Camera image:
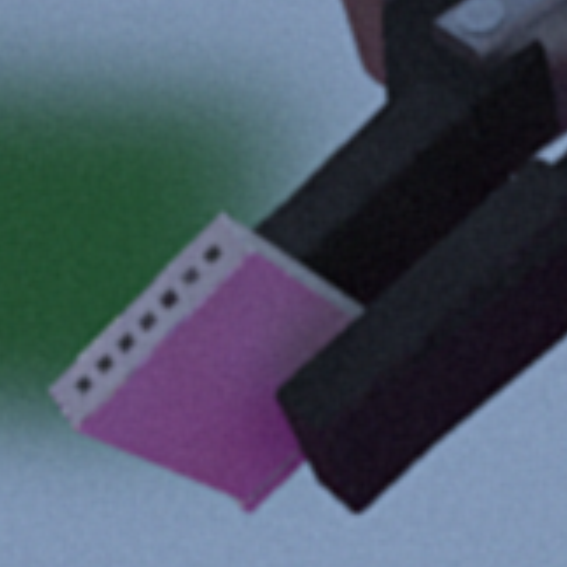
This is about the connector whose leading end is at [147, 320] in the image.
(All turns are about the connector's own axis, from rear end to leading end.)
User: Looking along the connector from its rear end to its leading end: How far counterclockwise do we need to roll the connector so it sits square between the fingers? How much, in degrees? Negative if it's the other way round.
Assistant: -9

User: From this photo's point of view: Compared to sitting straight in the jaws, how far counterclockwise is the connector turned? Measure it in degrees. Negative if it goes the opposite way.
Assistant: -9

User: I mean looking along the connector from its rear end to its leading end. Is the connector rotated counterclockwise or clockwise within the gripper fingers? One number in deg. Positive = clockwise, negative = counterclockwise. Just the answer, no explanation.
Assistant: -9

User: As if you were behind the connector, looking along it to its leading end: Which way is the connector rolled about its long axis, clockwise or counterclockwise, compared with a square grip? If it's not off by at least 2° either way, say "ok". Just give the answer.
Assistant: Counterclockwise
